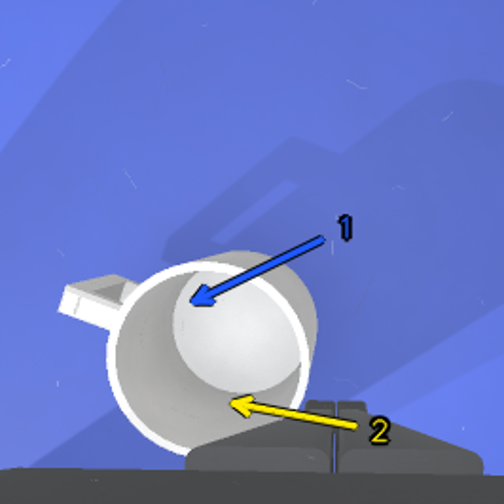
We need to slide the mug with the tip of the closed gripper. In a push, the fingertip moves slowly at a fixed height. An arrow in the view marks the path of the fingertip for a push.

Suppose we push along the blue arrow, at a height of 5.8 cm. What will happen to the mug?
It slides, and turns counterclockwise by about 30° (seen from above).
